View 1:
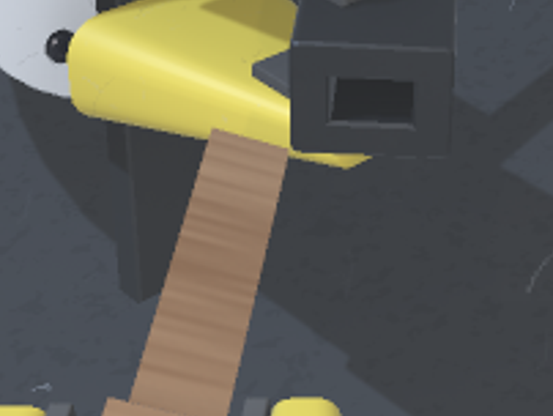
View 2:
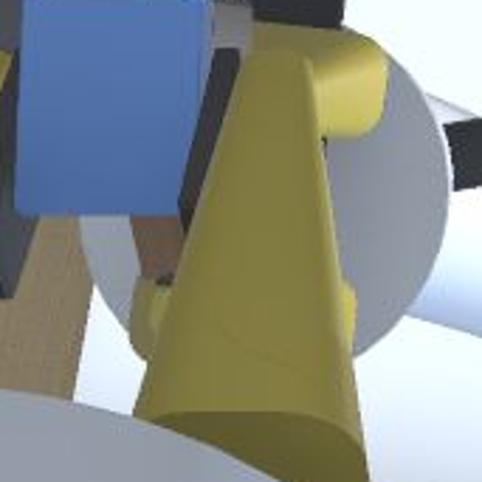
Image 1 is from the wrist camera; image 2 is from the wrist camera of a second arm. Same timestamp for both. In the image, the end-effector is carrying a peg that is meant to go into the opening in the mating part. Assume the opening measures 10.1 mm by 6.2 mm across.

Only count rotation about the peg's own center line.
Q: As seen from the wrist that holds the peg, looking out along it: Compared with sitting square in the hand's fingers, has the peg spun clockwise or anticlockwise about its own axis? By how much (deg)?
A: Clockwise, 22°
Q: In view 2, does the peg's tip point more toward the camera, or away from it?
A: Toward
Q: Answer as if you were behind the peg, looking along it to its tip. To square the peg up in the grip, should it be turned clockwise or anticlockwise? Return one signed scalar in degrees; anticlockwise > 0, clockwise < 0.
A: +22
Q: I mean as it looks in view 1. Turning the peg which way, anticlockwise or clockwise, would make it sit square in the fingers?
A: Anticlockwise
